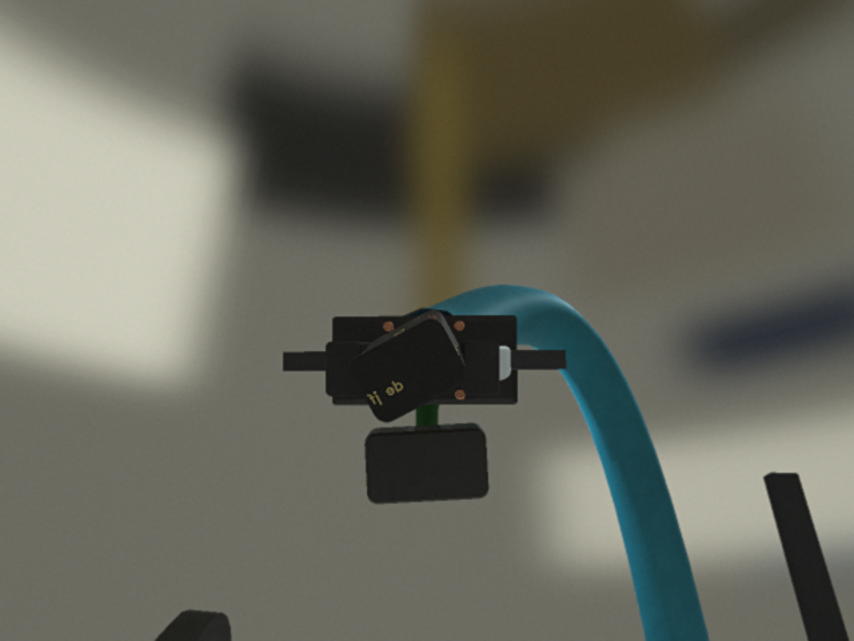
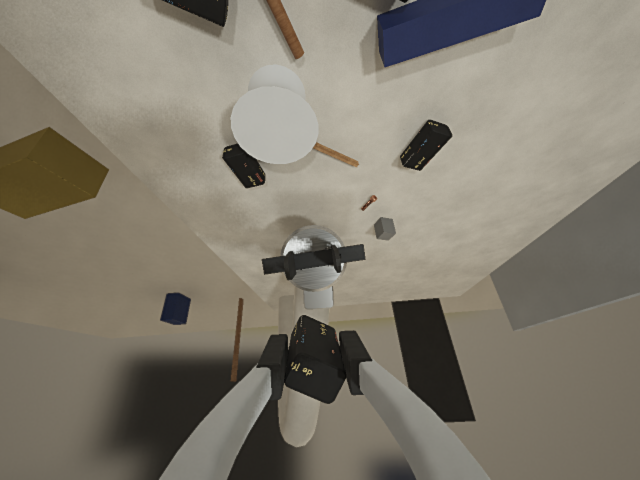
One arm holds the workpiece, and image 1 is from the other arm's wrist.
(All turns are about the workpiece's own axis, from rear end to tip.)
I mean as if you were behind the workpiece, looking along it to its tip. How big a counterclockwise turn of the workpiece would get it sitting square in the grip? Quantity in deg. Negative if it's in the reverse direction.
28
